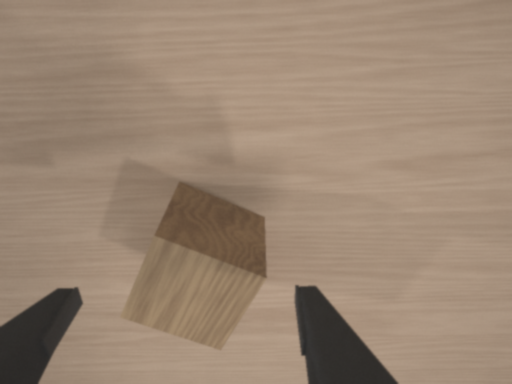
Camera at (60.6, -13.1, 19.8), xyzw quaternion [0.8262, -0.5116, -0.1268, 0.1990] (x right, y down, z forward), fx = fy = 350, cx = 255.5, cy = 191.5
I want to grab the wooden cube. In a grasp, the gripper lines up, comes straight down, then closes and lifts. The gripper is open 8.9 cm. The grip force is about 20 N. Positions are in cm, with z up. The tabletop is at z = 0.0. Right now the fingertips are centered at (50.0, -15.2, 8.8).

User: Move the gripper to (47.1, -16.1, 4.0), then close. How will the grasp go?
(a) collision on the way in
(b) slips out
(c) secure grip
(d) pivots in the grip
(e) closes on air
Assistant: c

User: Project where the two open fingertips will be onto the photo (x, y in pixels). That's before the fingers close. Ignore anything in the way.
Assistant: (121, 273) and (276, 272)
